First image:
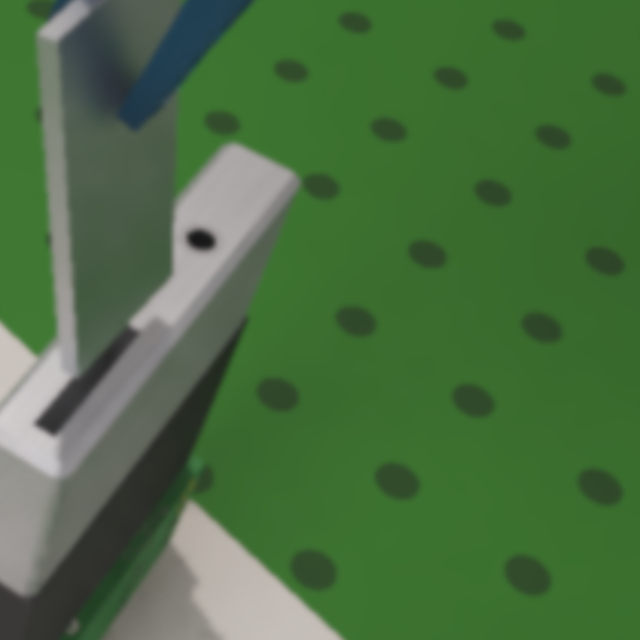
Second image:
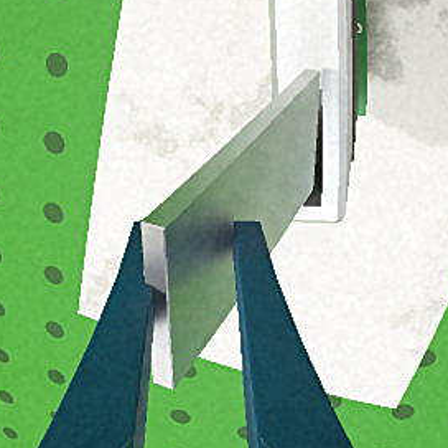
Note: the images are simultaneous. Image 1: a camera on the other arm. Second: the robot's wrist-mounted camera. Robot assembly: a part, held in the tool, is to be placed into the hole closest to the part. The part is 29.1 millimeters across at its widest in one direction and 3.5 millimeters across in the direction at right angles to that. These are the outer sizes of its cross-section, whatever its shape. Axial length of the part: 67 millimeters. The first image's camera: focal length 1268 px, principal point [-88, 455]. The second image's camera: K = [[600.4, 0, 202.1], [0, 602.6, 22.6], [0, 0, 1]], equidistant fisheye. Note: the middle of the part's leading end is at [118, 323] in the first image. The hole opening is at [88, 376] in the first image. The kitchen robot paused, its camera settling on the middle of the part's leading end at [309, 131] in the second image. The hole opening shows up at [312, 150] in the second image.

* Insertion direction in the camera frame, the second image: [0.27, -0.15, 0.95]
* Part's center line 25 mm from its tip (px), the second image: [271, 180]
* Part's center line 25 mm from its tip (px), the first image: [116, 216]
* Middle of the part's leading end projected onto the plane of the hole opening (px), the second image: [313, 120]
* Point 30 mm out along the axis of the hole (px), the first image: [120, 261]
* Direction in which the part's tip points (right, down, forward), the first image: [0.14, 0.60, 0.78]
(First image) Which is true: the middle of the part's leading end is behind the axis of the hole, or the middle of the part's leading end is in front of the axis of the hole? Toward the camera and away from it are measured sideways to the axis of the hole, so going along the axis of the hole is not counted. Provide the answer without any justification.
Behind
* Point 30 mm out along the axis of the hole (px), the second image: [297, 203]
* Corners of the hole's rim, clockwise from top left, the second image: [302, 88], [322, 88], [322, 207], [303, 206]
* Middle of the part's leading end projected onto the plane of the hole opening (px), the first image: [110, 351]
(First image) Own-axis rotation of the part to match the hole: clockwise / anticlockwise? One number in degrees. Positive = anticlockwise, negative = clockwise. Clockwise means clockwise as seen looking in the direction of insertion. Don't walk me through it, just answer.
4
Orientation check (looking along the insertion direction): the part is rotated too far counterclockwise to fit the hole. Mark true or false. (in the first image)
False
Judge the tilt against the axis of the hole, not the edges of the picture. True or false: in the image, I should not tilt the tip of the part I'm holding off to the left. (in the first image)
False
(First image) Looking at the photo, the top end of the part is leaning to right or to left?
left
